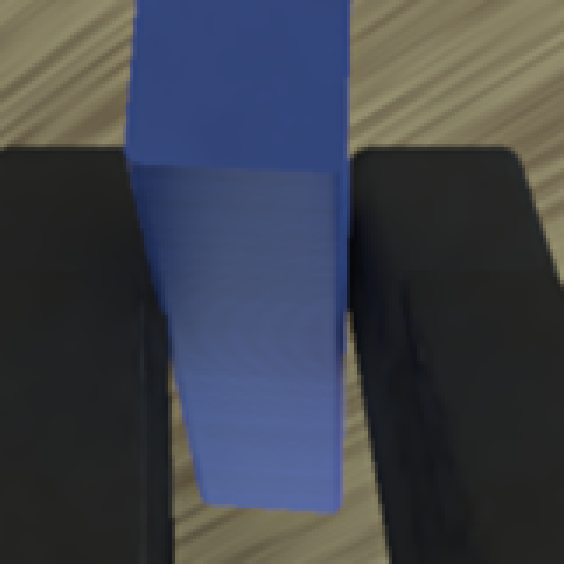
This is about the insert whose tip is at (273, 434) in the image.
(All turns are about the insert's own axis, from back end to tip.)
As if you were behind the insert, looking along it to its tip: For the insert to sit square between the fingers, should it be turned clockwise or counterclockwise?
Counterclockwise

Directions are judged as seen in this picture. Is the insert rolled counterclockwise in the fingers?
No

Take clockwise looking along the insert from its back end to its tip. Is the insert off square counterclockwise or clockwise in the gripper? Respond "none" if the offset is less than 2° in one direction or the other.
Clockwise
